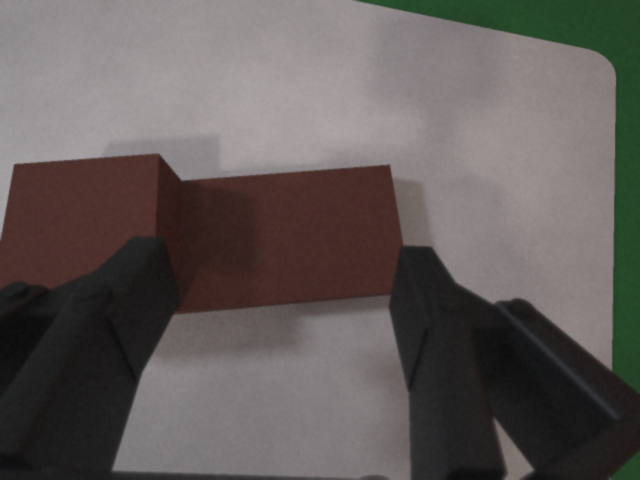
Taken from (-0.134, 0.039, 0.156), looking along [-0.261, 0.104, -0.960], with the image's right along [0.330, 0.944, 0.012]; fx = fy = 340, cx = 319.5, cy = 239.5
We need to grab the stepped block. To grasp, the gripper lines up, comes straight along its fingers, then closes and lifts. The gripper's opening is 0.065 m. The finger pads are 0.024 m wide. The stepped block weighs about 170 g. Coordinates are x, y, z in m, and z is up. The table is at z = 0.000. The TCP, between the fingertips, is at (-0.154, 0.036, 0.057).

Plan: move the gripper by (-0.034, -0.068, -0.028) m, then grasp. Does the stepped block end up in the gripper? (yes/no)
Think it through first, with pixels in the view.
Open fingertips: (5, 259) and (177, 265)
Their height above the table: 0.028 m
Way in: clear.
The fingers overlap it by 0.022 m from their tips.
Width at the pads: 0.058 m
Once gripped, the pads press on it about 5° from head-on.
Weight: about 170 g
Center of mass: (180, 241)
The pads can hold that.
Answer: yes

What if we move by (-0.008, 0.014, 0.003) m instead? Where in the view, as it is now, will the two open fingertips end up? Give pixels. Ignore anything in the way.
(209, 228) and (428, 236)

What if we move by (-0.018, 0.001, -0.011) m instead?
(179, 227) and (370, 233)
